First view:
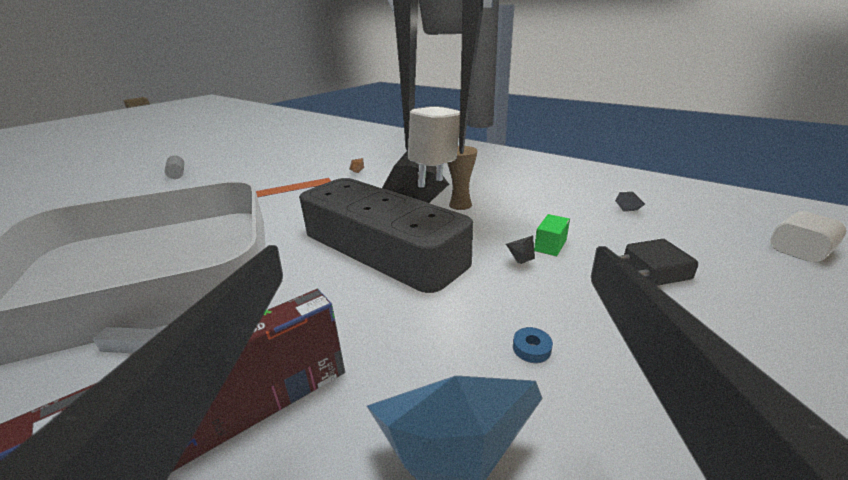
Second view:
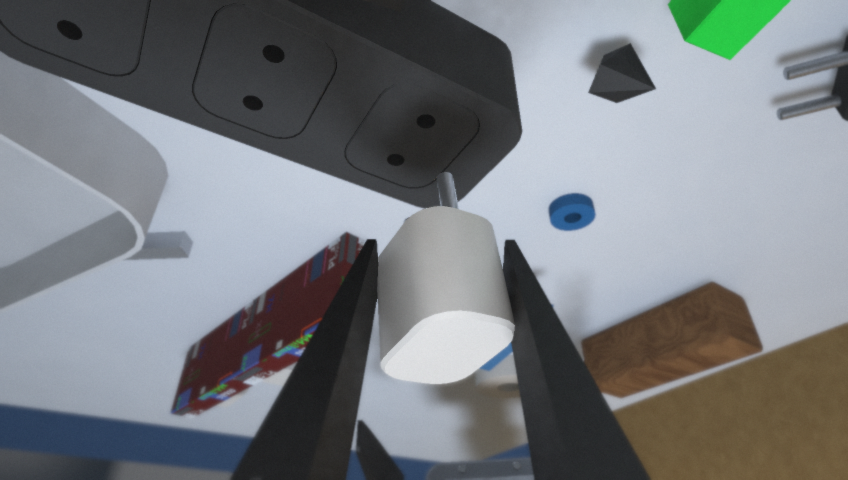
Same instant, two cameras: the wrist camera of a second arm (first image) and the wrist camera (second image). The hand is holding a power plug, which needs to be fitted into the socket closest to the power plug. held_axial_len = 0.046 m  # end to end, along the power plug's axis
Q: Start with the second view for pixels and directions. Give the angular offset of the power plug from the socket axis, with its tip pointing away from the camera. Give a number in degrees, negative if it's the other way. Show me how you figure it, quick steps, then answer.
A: Tip at (426, 199)
30 mm back along its center line: (439, 292)
If it were straight, that would be at (426, 297)
The difference has a component of 3.9 px toward the camera
At about 2.05 px/mm, that's 3.9 / 2.05 = 1.9 mm
Its rear end leans asin(1.9 / 30) = 4° that way, so its tip points away from the camera
Answer: 4

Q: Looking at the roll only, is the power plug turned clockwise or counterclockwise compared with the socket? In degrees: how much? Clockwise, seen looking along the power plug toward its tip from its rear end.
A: 1 degree counterclockwise

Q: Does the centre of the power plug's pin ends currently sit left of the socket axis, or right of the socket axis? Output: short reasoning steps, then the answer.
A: Tip at (426, 199), socket at (410, 141)
Gap along the axis ≈ 25.8 mm
Pushed straight in, it lands at (427, 132)
Its miss has a component of 16.8 px right
Scale that way ≈ 3.3 px/mm
Offset = 16.8 / 3.3 = 5.1 mm
Answer: right

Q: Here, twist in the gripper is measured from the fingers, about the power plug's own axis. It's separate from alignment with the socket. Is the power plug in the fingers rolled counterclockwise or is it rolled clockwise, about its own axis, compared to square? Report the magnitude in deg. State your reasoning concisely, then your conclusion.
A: Across its tip, its midline runs from (420, 197) to (433, 201)
Square in the fingers, that would run from (419, 200) to (434, 198)
So it's rolled about 30° clockwise
Answer: 30 degrees clockwise

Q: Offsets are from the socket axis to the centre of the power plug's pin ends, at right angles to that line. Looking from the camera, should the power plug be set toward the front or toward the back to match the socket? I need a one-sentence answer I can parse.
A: It should be set toward the back.

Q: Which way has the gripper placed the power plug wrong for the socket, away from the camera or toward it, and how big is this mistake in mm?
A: Toward the camera, 3.8 mm.

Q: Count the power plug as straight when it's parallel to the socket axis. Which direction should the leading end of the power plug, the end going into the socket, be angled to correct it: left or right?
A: right

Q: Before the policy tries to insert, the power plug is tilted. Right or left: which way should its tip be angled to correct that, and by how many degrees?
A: Right, 6 degrees
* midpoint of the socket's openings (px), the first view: (423, 220)
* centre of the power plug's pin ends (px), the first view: (430, 183)
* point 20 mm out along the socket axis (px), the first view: (421, 193)
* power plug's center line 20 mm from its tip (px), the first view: (432, 153)
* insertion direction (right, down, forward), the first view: [0.03, 0.87, 0.50]
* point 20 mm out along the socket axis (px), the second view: (408, 191)
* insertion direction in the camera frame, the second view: [0.00, -0.81, 0.59]
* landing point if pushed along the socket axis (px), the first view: (431, 218)
